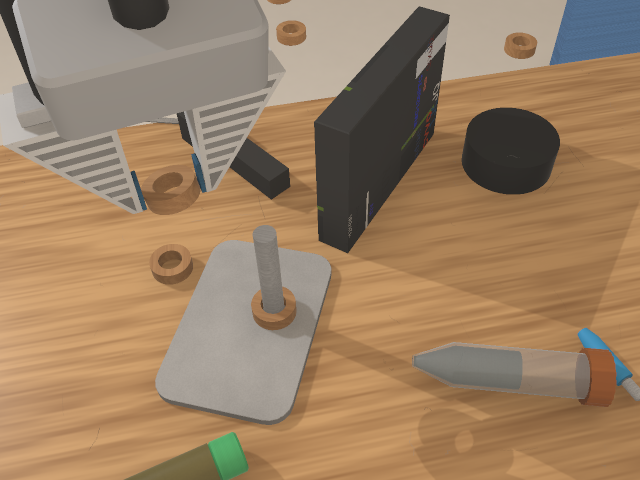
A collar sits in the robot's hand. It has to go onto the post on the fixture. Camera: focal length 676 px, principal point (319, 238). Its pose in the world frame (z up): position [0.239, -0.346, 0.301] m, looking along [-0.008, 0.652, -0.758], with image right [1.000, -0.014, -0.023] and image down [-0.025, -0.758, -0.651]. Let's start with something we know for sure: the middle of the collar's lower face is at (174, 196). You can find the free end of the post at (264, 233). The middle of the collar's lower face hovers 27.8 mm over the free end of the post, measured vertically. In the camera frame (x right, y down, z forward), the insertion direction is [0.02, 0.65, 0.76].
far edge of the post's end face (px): (262, 225)
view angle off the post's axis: 41 degrees
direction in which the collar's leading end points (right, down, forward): [0.20, 0.70, 0.68]
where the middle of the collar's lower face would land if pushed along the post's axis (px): (185, 239)
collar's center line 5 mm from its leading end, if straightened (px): (172, 188)
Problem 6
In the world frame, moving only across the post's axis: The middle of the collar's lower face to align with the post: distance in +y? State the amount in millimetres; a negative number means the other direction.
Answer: 2
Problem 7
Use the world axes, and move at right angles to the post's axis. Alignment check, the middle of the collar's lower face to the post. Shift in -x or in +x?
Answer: +x
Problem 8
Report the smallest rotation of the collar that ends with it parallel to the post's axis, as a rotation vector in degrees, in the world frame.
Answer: [5, 10, 0]
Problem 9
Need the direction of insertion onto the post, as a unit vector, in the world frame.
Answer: [0.00, 0.00, -1.00]
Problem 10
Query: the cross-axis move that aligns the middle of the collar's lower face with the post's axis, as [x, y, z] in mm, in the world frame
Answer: [35.9, 2.2, 0.0]
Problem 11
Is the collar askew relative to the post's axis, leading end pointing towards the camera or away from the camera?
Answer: towards
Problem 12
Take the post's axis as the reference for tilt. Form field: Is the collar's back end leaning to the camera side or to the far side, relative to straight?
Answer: The back end leans 7° to the far side.
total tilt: 11 degrees
